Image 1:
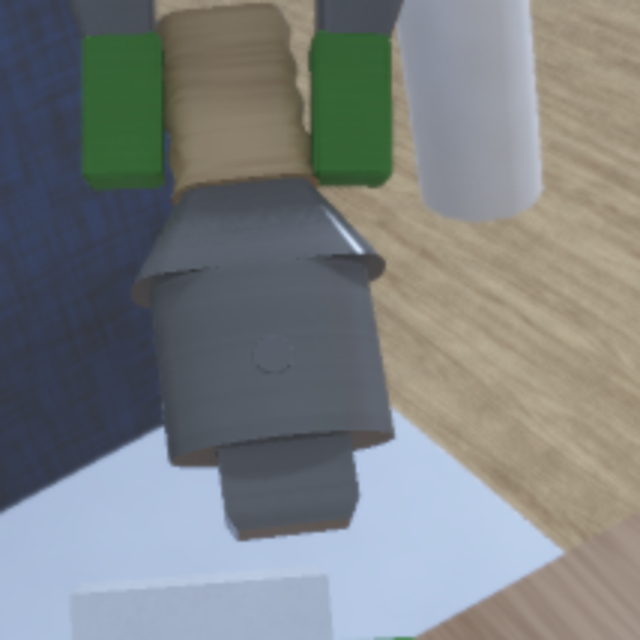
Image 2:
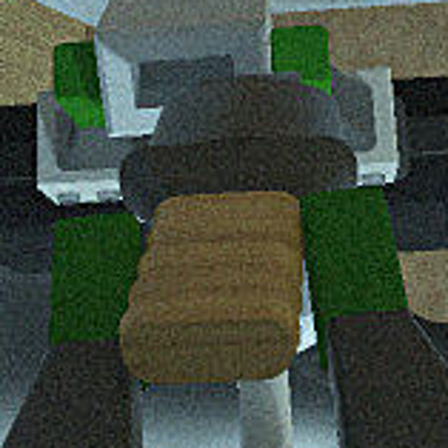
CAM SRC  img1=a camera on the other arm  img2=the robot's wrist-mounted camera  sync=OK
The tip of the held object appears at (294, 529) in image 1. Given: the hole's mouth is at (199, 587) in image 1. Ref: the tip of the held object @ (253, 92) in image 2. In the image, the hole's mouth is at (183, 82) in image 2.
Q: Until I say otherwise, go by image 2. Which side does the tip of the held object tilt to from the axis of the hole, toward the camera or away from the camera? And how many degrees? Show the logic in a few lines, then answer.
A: If it were straight, the held object would be seen about 21° from end-on
It's seen about 21° from end-on
Its tail end leans 21 - 21 = 0°
Final answer: 0°
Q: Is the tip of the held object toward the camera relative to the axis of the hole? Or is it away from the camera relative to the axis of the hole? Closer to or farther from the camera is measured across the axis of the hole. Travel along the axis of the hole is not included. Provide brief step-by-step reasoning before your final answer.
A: Image 2: tip at (253, 92), hole at (183, 82)
Image 1: tip at (294, 529), hole at (199, 587)
Let g be the gap along the axis, d the offset away from image 2's camera, and s the offset to the right in image 2
s ≈ 10.3 mm
In image 2 it looks -0.7 mm out along the axis: 0.35 g + 0.93 d - 0.08 s = -0.7
In image 1 it looks 5.3 mm out along the axis: 0.99 g + 0.16 d + 0.04 s = 5.3
Solving: g = 5.2 mm, d = -1.8 mm
Final answer: Toward
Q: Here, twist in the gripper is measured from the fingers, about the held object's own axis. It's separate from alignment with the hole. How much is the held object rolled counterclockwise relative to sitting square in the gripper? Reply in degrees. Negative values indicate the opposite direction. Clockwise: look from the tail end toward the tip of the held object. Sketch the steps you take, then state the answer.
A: Across its tip, its midline runs from (211, 94) to (295, 89)
Square in the fingers, that would run from (211, 94) to (295, 89)
So it's rolled about 0°
Final answer: 0
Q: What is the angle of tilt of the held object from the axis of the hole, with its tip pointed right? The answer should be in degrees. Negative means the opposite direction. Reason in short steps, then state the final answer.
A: Tip at (253, 92)
50 mm back along its center line: (221, 265)
If it were straight, that would be at (244, 264)
The difference has a component of 21.9 px left
At about 9.69 px/mm, that's 21.9 / 9.69 = 2.3 mm
Its tail end leans asin(2.3 / 50) = 3° that way, so its tip points right
Final answer: 3
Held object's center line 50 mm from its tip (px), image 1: (235, 125)
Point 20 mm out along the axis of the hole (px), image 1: (186, 407)
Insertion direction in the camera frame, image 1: [0.07, 0.99, -0.15]
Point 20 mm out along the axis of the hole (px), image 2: (171, 134)
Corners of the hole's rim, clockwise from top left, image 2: (129, 61), (232, 54), (236, 102), (135, 109)
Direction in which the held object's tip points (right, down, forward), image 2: [0.07, -0.42, 0.91]
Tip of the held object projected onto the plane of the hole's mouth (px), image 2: (253, 79)
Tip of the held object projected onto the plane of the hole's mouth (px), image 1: (298, 578)
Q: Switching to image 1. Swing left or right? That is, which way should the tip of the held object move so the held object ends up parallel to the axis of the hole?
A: Left
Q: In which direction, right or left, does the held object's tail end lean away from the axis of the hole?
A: Left
